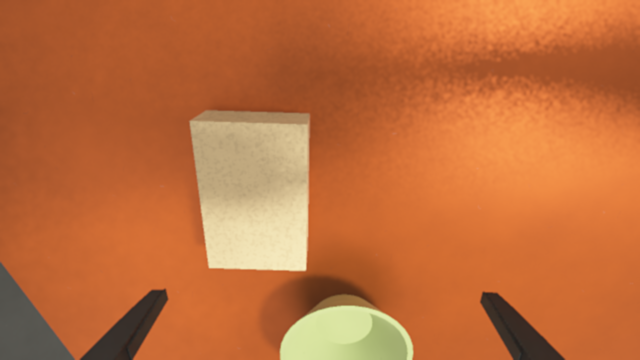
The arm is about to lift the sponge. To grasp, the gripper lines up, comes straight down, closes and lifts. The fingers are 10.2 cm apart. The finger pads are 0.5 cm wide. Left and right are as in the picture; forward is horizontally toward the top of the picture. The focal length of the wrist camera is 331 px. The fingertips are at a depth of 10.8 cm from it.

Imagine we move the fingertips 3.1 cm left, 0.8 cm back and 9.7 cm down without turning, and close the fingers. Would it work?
Yes

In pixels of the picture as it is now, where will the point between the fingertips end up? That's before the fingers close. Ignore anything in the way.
(272, 189)

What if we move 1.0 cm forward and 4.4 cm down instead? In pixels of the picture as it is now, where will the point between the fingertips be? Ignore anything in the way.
(323, 205)

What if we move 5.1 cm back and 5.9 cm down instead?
(323, 289)

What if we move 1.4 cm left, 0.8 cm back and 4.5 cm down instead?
(292, 239)

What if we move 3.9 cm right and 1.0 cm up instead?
(455, 321)

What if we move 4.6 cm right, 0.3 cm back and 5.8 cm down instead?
(417, 215)
